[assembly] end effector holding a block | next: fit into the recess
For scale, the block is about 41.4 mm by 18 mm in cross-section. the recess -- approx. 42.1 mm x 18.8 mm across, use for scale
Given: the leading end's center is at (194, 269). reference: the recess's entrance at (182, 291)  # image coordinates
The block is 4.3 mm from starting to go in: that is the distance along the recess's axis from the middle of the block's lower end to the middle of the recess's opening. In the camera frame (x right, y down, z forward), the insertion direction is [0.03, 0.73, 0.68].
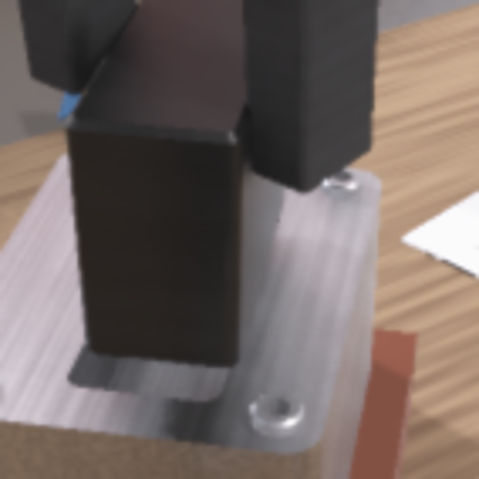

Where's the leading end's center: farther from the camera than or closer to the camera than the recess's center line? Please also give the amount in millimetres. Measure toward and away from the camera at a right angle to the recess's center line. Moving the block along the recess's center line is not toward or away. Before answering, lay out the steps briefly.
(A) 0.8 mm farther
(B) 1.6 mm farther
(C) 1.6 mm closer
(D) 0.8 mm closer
Leading end at (194, 269), recess at (182, 291)
Gap along the axis ≈ 4.3 mm
Pushed straight in, it lands at (196, 297)
Its miss has a component of 7.0 px closer to the camera
Scale that way ≈ 4.5 px/mm
Offset = 7.0 / 4.5 = 1.6 mm
=> C
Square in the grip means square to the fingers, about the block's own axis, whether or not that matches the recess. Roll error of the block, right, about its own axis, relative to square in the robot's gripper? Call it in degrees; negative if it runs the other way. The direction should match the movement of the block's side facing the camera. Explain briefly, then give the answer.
Across its leading end, its midline runs from (130, 262) to (258, 275)
Square in the fingers, that would run from (147, 246) to (243, 293)
So it's rolled about 32° right
=> 32
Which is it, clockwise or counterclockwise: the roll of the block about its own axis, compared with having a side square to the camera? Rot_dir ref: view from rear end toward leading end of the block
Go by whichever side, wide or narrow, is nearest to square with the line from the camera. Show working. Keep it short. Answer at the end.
Across its leading end, its midline runs from (130, 262) to (258, 275)
Square to the camera, that would run from (129, 269) to (259, 268)
So it's rolled about 12° clockwise
=> clockwise
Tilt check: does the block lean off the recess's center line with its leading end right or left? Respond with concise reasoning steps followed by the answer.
Leading end at (194, 269)
20 mm back along its center line: (191, 120)
If it were straight, that would be at (184, 123)
The difference has a component of 7.1 px right
At about 8.69 px/mm, that's 7.1 / 8.69 = 0.8 mm
Its rear end leans asin(0.8 / 20) = 2° that way, so its leading end points left
=> left
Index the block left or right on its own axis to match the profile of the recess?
left
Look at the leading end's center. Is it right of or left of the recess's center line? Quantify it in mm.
1.8 mm right
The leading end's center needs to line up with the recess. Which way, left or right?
left
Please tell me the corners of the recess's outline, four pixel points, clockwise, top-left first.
(153, 200), (282, 211), (217, 403), (62, 385)
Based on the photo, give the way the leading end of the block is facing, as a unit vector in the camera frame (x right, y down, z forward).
[-0.01, 0.75, 0.66]
